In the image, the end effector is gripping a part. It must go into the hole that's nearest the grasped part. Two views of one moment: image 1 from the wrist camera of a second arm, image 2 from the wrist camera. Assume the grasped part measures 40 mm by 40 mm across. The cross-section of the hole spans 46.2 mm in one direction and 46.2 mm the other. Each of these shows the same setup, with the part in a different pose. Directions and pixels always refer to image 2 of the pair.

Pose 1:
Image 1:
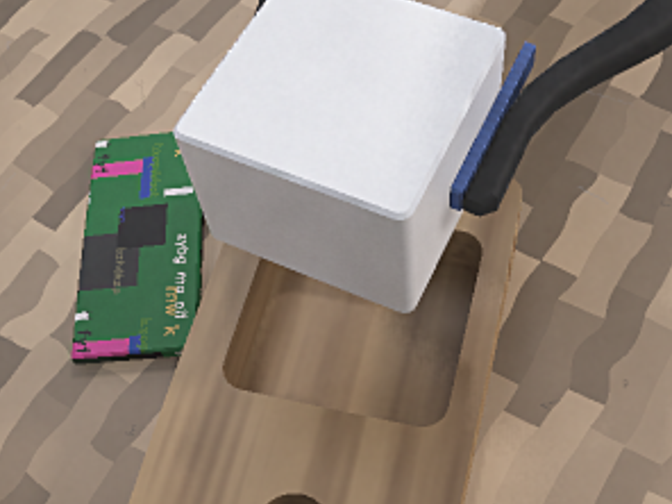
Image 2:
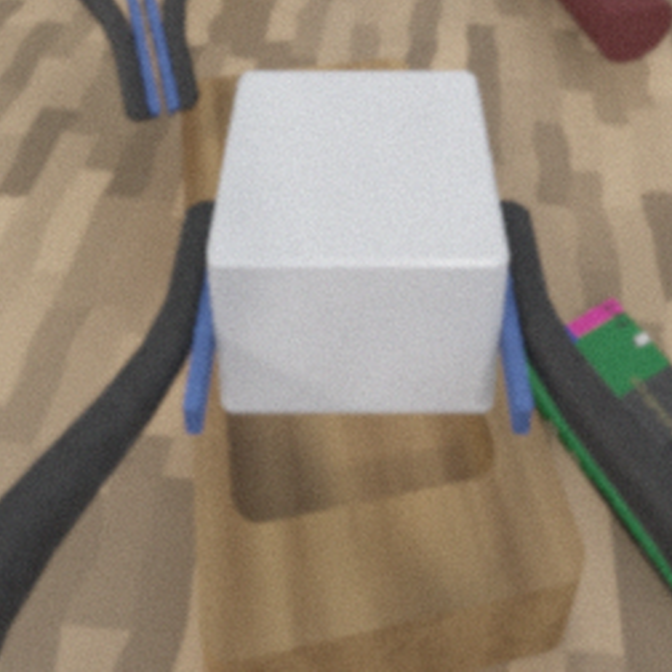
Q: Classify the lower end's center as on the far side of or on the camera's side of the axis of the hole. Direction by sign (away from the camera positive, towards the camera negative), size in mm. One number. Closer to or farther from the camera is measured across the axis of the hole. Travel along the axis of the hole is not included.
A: -7.3

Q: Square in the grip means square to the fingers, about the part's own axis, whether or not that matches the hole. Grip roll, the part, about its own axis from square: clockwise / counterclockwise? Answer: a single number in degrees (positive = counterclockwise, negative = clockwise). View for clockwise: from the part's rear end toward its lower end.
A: 0

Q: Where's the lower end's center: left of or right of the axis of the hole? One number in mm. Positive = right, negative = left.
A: 1.5

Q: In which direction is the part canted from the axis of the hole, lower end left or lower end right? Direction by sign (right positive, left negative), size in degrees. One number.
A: 2

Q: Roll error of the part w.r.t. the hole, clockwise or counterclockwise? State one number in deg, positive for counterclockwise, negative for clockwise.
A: -11
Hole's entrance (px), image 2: (346, 368)
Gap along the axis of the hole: 31.1 mm

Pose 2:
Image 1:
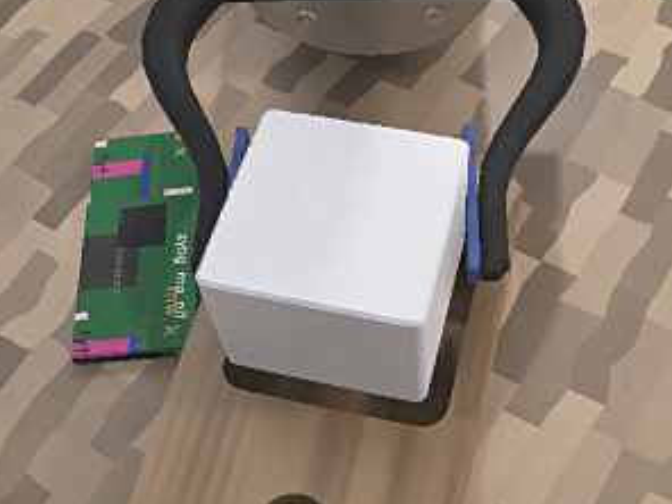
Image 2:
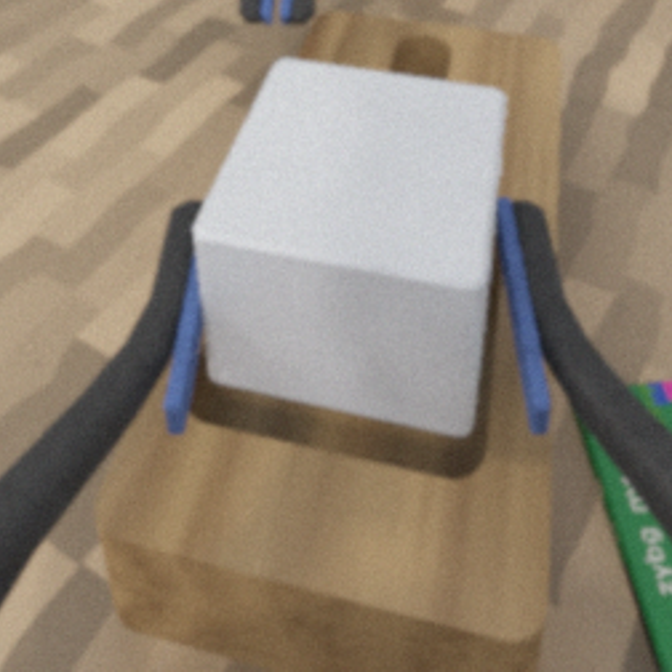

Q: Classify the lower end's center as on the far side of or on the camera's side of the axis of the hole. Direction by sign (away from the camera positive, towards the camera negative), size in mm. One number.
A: -0.1

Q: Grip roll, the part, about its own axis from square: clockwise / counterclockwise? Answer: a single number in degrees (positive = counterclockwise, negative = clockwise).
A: -13

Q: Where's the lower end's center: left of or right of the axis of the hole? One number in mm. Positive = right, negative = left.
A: 1.0

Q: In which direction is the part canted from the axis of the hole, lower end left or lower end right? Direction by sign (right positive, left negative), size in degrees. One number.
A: 0

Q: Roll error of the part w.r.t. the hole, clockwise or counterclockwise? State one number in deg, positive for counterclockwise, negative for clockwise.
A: 0
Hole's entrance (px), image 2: (357, 313)
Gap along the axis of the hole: 4.2 mm

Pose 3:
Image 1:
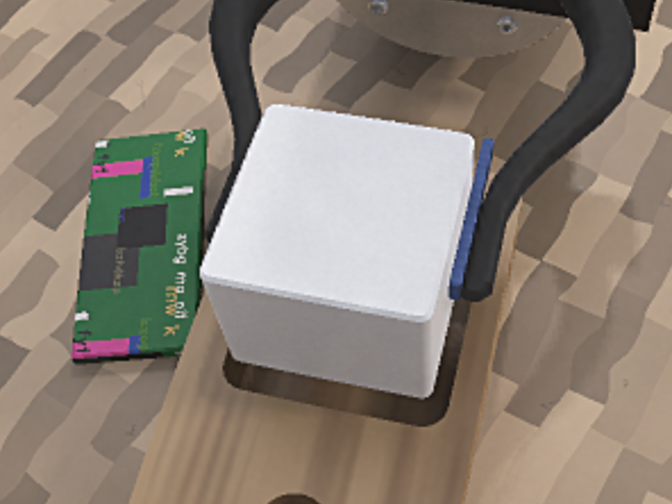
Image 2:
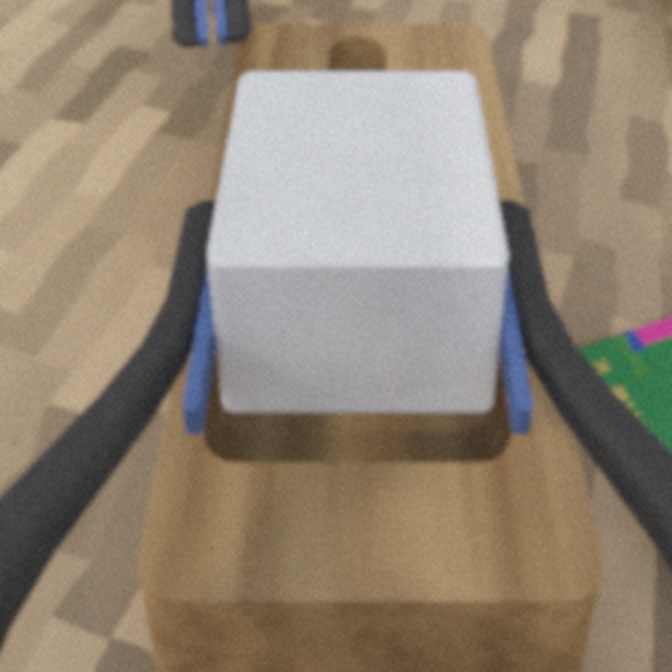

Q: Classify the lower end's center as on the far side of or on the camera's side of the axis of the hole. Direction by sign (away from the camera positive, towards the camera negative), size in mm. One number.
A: 0.0

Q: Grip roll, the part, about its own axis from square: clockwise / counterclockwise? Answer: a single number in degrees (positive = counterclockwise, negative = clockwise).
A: 0

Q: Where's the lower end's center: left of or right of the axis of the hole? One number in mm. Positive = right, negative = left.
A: 0.0

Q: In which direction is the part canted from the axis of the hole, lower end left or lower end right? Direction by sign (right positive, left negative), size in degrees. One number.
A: 0

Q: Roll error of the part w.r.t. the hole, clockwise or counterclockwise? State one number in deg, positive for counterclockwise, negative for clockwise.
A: 0
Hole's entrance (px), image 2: (357, 320)
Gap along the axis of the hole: 5.9 mm

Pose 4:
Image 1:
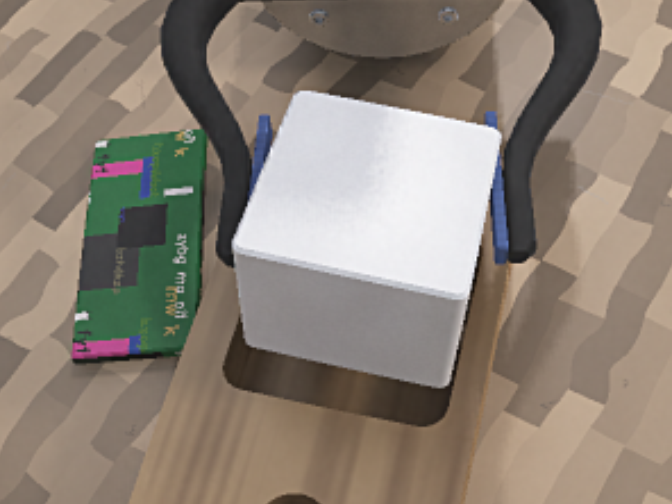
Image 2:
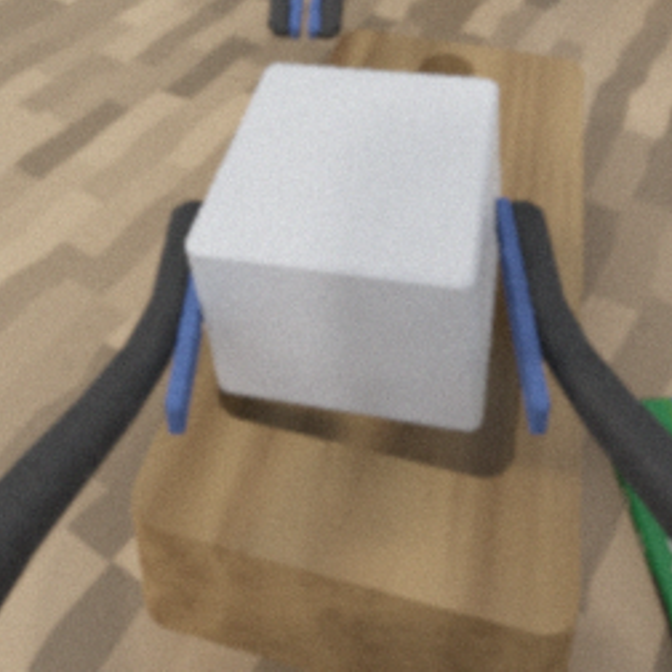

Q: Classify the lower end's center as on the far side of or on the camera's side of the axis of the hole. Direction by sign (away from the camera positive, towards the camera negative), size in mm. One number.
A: -1.4

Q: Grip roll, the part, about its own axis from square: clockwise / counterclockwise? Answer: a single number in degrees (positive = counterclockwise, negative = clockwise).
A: -12

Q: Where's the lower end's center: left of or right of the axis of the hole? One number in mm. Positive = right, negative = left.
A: -2.7

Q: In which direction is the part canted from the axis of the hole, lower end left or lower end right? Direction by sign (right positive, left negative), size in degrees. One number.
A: 5

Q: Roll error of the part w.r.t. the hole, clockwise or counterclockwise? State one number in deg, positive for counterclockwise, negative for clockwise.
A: 1
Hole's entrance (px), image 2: (386, 317)
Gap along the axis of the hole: 6.7 mm

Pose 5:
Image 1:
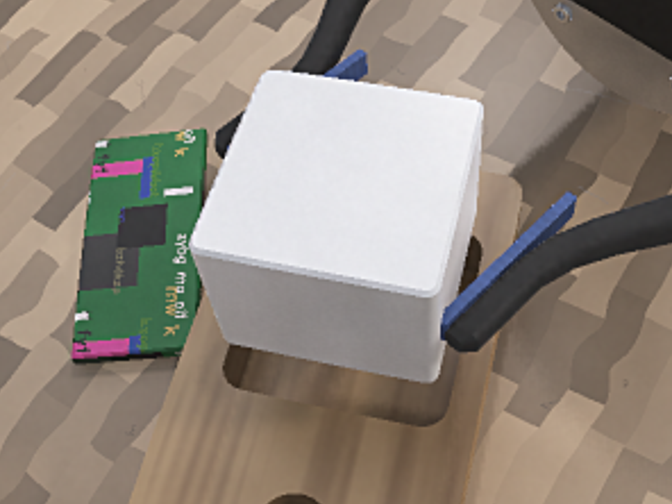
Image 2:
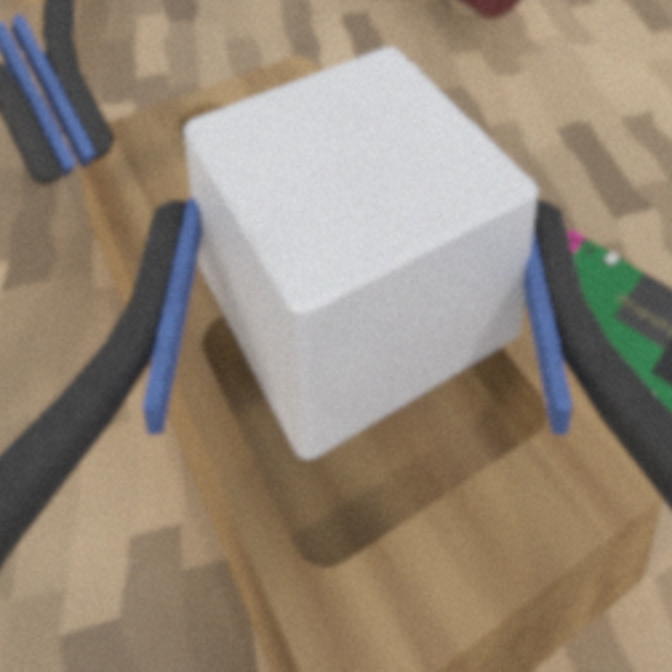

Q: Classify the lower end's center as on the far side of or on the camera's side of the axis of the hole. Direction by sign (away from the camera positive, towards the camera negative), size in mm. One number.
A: 1.0

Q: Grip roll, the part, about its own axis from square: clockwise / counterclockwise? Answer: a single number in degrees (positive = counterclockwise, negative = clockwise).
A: 31

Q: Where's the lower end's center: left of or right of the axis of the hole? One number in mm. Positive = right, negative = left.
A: -2.3

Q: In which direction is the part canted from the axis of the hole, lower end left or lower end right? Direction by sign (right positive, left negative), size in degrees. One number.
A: 0

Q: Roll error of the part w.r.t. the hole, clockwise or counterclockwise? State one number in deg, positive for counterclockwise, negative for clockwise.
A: 0
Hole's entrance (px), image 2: (367, 372)
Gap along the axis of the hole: 17.6 mm

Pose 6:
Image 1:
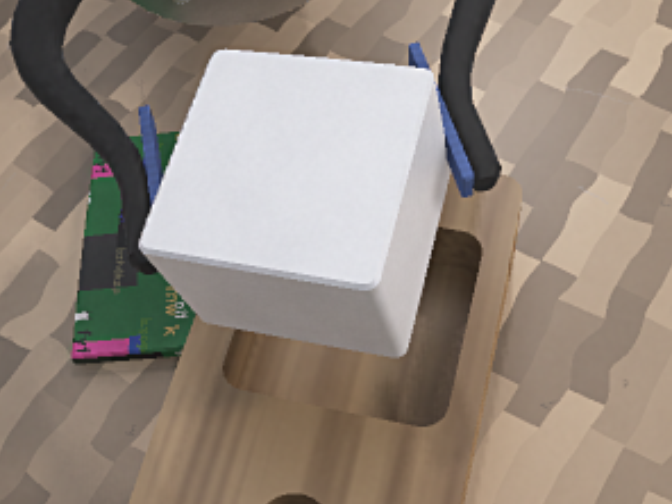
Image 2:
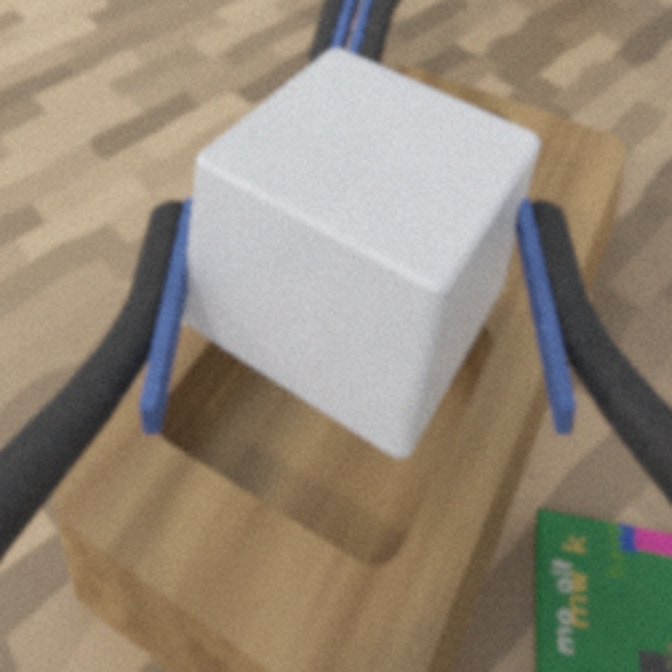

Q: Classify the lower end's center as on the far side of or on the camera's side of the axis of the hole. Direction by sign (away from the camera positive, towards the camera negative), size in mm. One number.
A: -2.5

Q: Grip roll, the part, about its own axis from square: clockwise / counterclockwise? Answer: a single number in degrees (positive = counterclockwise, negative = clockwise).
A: -29

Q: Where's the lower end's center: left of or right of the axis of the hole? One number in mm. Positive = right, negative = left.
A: 3.4

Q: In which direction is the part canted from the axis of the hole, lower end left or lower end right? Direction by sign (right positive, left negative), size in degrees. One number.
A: -8

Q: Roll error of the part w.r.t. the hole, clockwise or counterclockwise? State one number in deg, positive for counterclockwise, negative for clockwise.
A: -1
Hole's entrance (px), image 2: (331, 376)
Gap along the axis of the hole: 22.1 mm
